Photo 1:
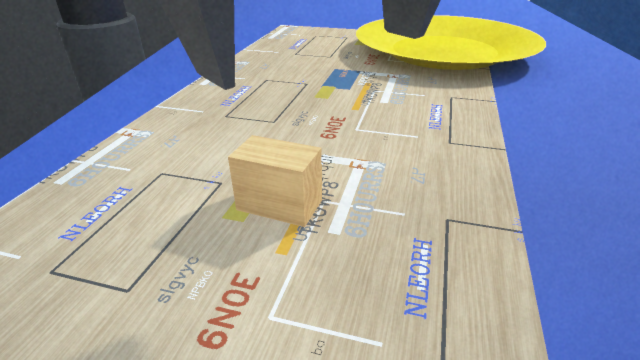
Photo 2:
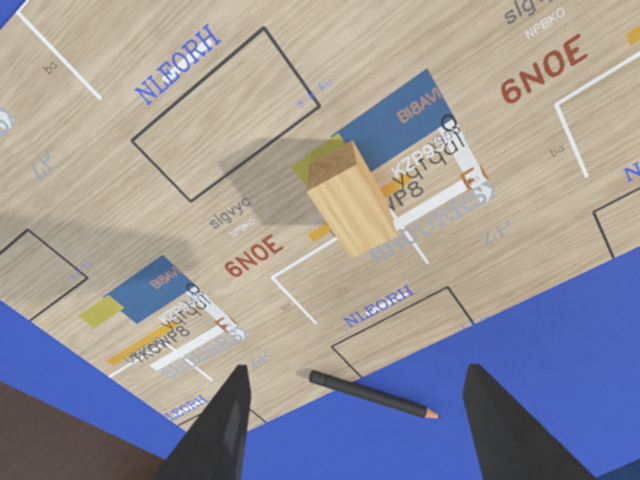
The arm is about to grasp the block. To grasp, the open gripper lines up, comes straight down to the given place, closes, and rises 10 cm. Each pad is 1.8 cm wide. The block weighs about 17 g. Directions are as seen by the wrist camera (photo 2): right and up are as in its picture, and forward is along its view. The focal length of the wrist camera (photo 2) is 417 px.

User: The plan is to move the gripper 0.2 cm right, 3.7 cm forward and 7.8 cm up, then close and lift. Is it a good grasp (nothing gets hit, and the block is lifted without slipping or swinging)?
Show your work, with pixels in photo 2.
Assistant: Open fingertips: (267, 180) and (440, 178)
Their height above the table: 1.5 cm
Way in: clear.
The fingers overlap it by 1.7 cm from their tips.
Width at the pads: 3.2 cm
Once gripped, the pads press on it head-on.
Weight: about 17 g
Center of mass: (351, 198), 1.0 cm horizontally from the middle of where it's gripped
The pads can hold that.
Answer: Yes
